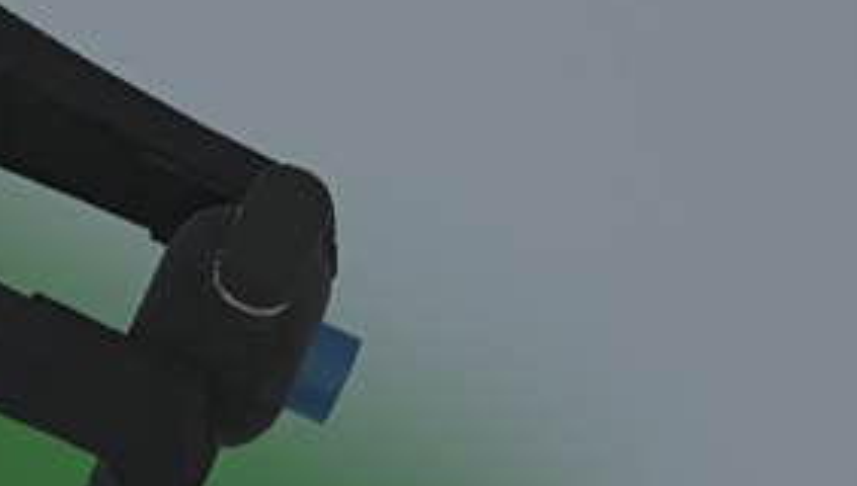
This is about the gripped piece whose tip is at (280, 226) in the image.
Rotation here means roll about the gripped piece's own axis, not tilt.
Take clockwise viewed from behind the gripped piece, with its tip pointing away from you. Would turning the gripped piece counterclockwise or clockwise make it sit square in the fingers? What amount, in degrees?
counterclockwise, 11 degrees
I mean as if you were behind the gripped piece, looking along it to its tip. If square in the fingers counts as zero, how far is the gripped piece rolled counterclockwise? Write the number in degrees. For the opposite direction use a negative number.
-11
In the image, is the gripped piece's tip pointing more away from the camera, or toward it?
toward
